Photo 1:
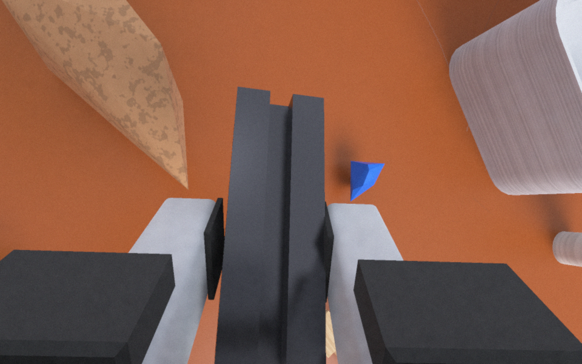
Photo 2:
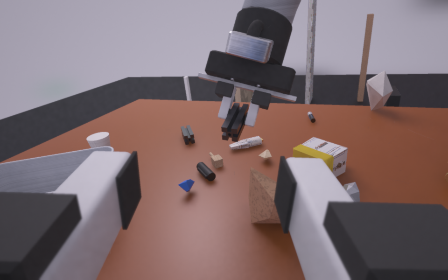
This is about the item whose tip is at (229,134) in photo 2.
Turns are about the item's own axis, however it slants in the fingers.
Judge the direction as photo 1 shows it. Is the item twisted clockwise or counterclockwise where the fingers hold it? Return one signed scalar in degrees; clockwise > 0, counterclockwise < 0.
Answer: +9.0
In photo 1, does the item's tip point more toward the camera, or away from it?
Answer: Away
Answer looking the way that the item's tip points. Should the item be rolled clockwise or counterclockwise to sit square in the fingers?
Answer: Counterclockwise
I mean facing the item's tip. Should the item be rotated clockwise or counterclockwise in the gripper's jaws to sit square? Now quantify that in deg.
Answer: Clockwise, 9.0°
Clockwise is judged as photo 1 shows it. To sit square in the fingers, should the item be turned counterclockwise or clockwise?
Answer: Counterclockwise
